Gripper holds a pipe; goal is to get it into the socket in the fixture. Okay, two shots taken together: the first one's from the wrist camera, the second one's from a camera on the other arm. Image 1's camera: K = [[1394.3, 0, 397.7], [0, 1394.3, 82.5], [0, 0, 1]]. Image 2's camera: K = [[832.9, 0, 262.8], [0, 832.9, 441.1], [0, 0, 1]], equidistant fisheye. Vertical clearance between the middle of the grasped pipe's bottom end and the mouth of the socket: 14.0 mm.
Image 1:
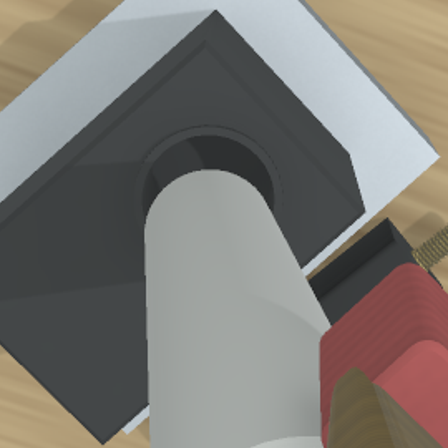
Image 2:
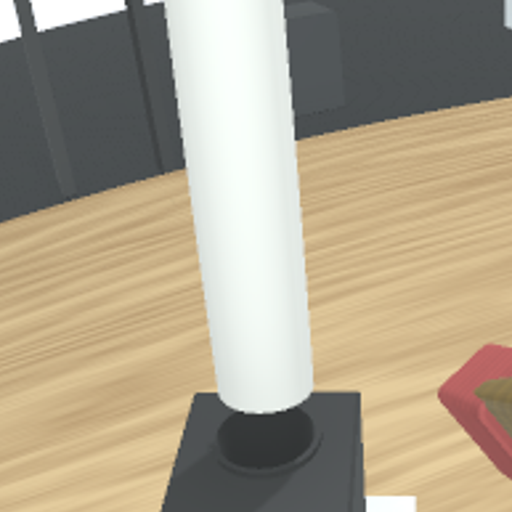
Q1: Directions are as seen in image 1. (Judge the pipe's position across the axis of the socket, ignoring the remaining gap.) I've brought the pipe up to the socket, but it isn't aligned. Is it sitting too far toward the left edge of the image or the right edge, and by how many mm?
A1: The right edge, 0.7 mm
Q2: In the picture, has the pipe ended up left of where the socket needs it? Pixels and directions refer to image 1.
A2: No
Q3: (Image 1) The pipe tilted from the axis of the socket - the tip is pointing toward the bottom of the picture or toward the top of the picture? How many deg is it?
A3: down, 4 deg
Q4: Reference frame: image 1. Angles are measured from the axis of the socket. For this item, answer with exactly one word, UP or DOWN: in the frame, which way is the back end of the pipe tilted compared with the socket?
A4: UP
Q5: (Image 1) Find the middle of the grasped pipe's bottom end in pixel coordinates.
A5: [209, 232]
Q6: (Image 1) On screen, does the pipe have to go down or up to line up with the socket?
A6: Up
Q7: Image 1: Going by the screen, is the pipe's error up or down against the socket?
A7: The error is down on the screen.
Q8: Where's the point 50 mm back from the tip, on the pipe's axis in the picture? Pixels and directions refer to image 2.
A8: [240, 153]
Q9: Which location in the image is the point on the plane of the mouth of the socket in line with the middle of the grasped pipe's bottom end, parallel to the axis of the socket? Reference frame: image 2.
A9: [273, 436]
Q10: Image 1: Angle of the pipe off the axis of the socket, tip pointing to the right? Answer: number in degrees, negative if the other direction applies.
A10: -5
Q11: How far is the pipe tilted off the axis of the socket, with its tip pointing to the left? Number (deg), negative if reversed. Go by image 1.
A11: 5
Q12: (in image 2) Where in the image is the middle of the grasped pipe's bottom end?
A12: [265, 386]
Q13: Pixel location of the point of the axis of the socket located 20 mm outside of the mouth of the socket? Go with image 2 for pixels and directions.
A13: [253, 361]
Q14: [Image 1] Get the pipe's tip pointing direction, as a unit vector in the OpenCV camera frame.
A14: [-0.18, -0.09, 0.98]
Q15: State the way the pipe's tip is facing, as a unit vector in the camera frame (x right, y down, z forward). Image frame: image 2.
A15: [0.09, 0.81, 0.58]
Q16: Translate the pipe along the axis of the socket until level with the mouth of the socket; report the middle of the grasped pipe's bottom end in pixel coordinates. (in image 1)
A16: [212, 210]
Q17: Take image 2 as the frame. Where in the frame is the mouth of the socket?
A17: [265, 434]
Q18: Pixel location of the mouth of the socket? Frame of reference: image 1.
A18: [208, 199]
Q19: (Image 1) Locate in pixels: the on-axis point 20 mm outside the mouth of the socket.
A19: [203, 230]
